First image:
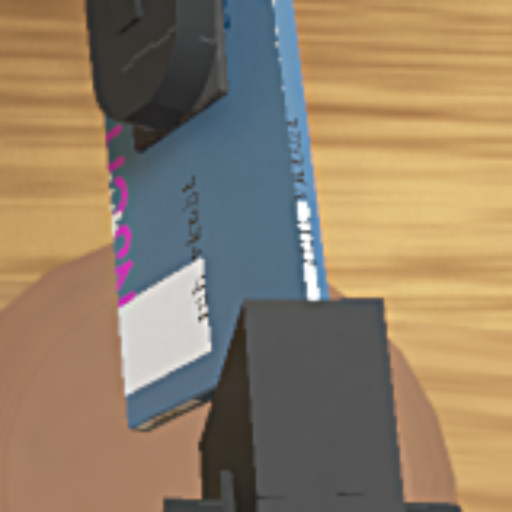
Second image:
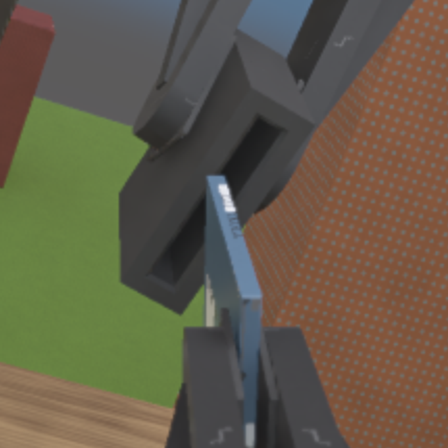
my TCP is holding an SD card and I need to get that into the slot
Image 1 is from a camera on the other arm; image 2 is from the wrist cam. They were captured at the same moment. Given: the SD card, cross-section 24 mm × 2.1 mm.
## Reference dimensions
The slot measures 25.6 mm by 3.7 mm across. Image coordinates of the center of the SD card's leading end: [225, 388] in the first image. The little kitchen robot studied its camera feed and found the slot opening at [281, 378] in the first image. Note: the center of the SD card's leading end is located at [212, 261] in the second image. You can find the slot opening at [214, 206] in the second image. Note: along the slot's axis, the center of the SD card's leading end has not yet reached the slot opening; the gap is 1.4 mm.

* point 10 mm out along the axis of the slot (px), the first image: [272, 257]
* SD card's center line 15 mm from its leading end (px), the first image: [208, 215]
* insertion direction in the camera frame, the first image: [0.03, 0.92, -0.39]
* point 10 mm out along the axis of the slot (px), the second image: [221, 239]
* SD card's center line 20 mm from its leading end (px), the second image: [232, 340]
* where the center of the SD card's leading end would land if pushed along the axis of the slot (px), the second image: [211, 256]
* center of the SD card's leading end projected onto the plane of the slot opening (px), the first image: [226, 405]
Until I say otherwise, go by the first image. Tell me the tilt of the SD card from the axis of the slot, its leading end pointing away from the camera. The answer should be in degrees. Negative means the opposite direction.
1
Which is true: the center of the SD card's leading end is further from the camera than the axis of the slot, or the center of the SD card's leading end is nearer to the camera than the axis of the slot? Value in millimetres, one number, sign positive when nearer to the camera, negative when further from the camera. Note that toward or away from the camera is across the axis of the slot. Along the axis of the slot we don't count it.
-5.6
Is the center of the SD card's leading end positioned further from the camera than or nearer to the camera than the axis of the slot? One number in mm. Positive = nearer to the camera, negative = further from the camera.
-5.6
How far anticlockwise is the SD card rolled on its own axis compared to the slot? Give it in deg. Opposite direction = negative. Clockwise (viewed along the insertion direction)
31
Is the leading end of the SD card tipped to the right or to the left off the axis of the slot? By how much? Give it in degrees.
2° right
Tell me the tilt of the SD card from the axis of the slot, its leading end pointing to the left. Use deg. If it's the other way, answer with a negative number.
-2
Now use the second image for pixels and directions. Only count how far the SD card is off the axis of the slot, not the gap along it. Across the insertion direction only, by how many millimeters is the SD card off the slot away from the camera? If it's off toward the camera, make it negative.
+7.0 mm
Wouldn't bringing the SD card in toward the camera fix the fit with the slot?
Yes
